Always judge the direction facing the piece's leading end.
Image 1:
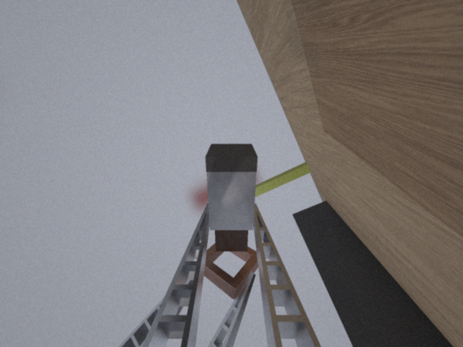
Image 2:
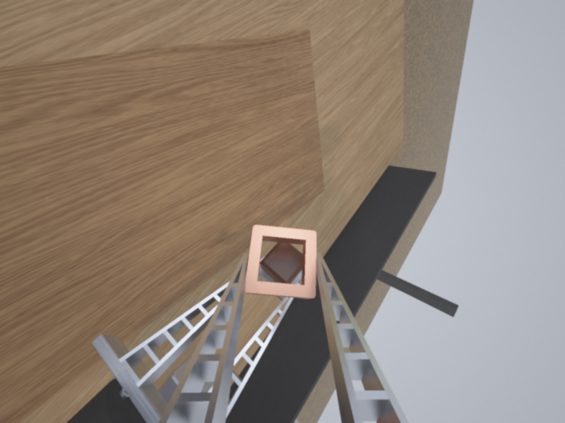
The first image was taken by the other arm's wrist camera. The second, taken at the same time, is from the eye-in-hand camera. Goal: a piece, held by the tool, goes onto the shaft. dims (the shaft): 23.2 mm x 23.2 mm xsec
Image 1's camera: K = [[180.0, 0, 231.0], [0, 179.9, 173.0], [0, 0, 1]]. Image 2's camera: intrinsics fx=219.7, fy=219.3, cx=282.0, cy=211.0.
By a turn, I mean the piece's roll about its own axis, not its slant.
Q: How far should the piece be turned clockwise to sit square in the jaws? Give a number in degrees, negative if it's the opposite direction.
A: +5
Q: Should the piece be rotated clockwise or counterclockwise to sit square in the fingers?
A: Clockwise
